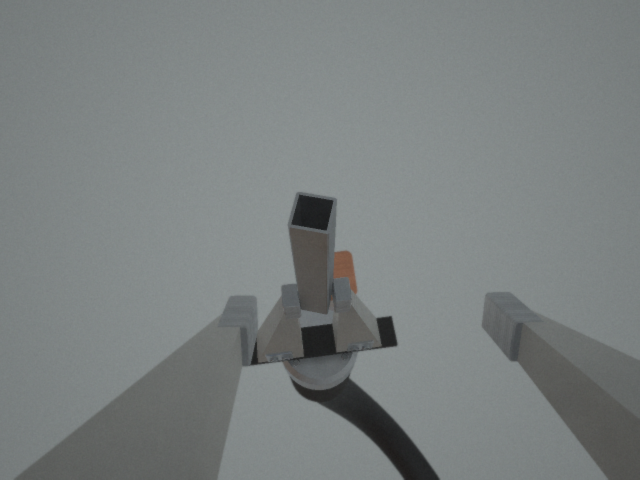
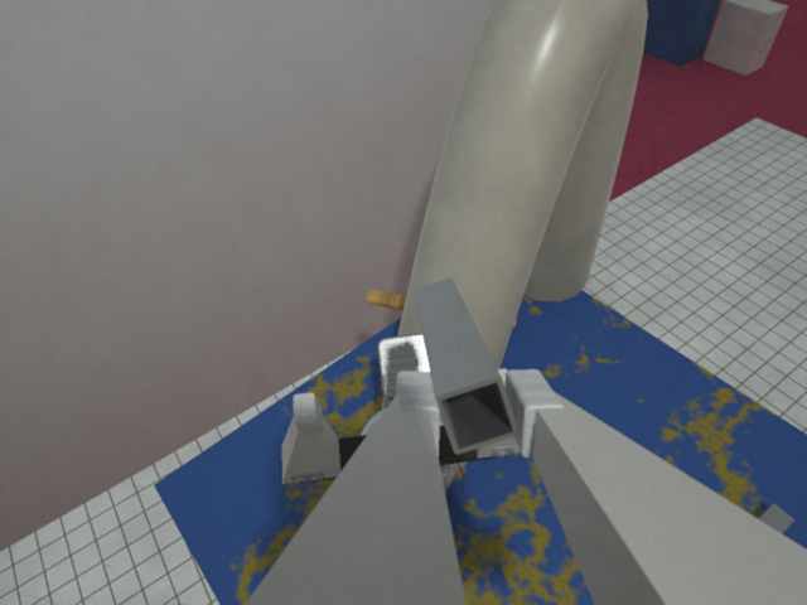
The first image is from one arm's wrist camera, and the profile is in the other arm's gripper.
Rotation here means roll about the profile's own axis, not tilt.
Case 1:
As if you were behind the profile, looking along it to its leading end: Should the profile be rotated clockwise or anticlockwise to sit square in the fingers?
Clockwise

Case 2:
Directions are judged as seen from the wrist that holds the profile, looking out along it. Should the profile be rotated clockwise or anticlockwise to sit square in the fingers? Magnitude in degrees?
19 deg clockwise

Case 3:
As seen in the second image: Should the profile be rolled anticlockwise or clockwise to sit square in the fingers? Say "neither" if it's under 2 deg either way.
Clockwise

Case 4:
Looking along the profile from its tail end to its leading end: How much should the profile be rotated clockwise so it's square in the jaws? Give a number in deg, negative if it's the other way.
19
